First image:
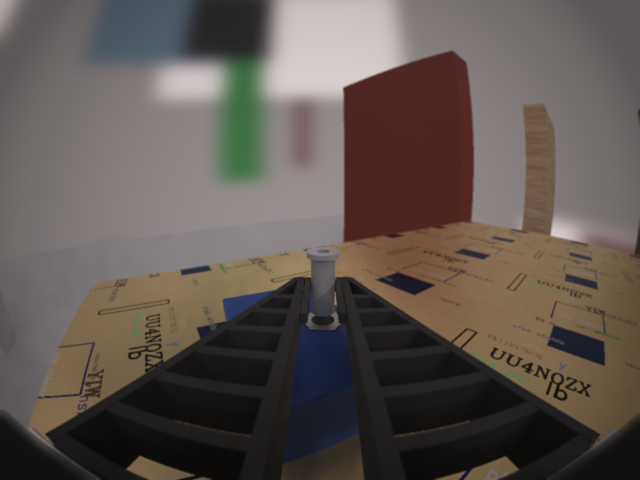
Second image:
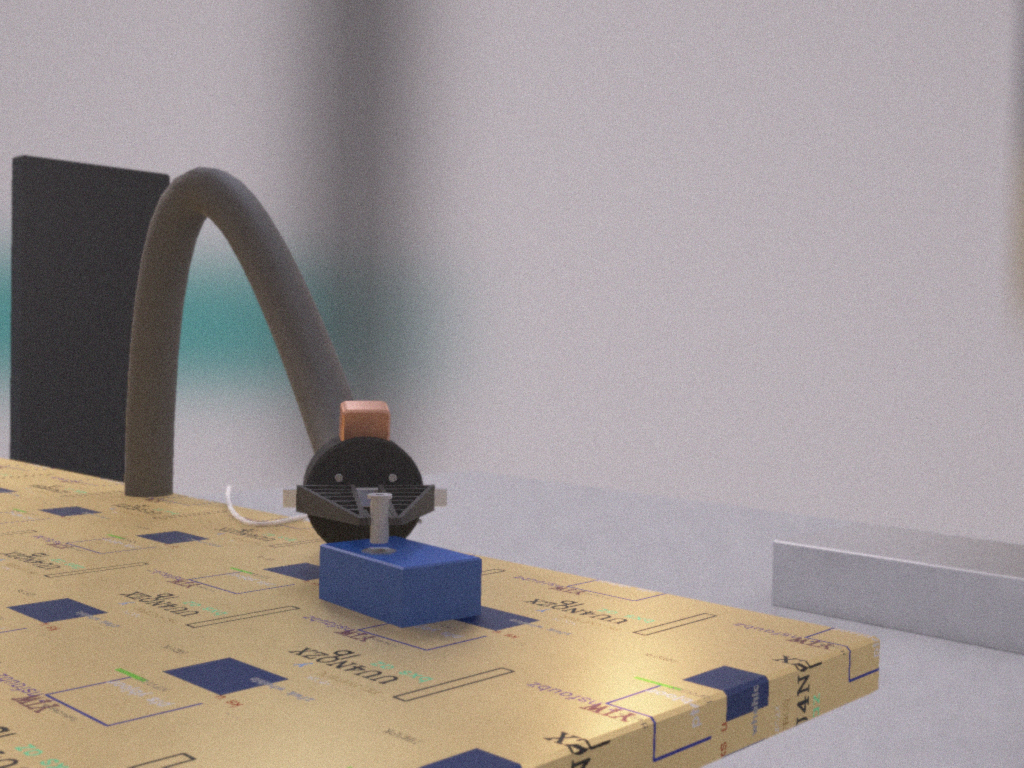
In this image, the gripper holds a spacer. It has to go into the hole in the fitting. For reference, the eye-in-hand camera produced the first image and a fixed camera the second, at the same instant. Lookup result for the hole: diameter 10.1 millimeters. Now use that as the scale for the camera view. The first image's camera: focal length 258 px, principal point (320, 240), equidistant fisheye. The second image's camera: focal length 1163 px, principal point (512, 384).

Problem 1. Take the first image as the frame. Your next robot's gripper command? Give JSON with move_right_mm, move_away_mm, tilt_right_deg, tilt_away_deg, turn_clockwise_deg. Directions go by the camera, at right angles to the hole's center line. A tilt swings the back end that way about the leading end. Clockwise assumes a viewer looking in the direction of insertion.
{"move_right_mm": 0.0, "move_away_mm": 0.0, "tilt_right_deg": 0, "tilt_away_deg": 0, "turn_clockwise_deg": 0}
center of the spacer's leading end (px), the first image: (322, 310)
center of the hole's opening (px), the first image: (322, 319)
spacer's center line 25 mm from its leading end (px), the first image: (323, 254)
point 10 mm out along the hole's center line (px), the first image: (322, 299)
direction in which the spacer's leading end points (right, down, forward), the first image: [0.00, 0.98, 0.22]
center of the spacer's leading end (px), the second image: (379, 542)
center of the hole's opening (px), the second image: (379, 550)
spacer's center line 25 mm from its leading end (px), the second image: (379, 497)
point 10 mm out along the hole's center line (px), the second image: (379, 532)
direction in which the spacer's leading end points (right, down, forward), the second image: [-0.02, 1.00, 0.04]
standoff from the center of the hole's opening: 4.4 mm
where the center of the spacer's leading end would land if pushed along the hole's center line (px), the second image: (379, 550)
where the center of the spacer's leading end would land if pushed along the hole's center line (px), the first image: (322, 319)
